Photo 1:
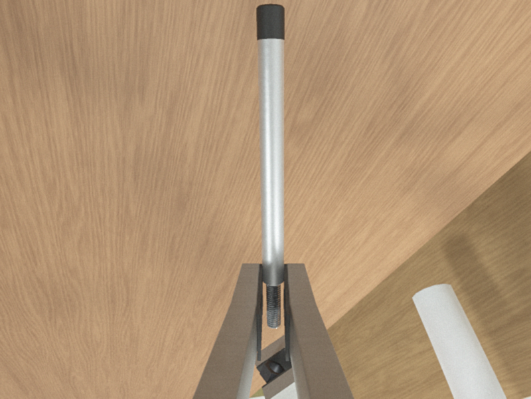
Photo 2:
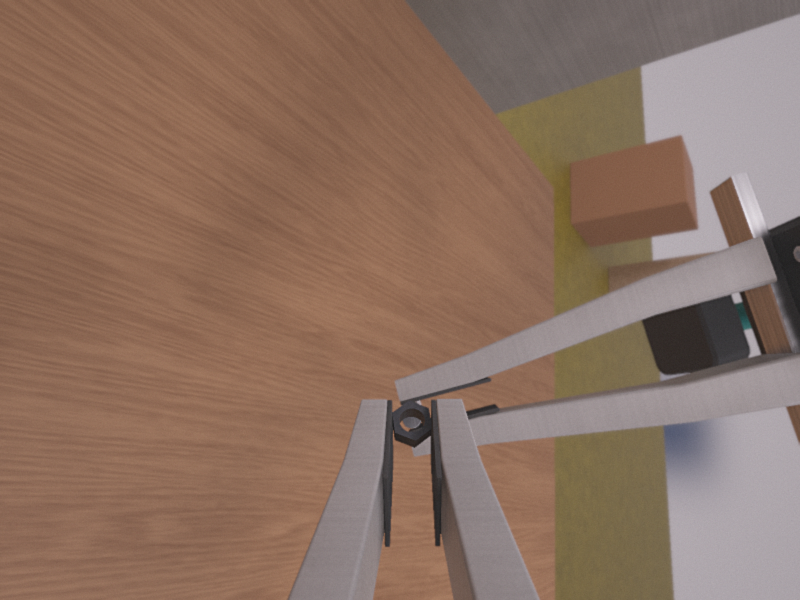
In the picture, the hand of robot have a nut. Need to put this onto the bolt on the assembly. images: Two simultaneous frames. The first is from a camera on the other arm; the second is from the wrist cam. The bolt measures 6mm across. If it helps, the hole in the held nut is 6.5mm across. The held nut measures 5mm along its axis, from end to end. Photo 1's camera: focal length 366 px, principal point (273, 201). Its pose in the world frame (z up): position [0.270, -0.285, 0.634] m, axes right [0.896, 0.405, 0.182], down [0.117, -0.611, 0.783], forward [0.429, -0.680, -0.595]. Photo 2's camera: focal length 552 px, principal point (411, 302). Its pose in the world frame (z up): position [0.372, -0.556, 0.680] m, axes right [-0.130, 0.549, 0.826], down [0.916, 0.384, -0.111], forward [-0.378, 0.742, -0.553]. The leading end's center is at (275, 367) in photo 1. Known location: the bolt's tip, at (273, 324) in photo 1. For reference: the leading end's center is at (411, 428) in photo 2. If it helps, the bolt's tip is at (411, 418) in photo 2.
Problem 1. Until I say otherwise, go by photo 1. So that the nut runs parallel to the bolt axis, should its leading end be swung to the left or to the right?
Left

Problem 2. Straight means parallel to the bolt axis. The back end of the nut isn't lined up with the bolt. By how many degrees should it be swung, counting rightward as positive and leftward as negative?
+27°

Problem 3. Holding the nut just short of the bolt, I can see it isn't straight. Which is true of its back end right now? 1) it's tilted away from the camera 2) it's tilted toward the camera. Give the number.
2

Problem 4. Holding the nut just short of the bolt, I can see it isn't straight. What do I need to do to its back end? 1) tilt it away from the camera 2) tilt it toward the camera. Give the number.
1
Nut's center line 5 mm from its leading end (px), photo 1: (270, 377)
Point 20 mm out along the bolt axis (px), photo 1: (274, 363)
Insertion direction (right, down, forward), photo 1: [-0.01, -0.95, -0.31]
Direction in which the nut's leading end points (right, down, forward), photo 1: [0.44, -0.89, -0.11]
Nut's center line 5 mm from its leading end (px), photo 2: (412, 420)
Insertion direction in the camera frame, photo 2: [0.00, 0.13, 0.99]
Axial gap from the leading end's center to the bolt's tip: 22.3 mm
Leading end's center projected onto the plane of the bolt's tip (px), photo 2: (411, 421)
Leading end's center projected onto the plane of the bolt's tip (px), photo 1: (275, 323)
